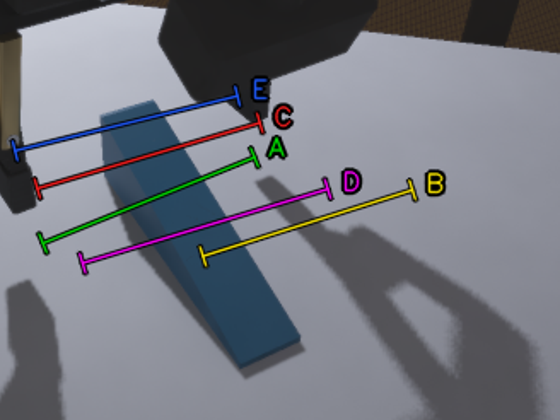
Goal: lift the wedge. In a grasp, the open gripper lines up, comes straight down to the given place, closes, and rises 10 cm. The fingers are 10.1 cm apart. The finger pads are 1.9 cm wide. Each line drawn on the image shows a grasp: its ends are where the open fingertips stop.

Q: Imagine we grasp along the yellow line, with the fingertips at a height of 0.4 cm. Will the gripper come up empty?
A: Yes.
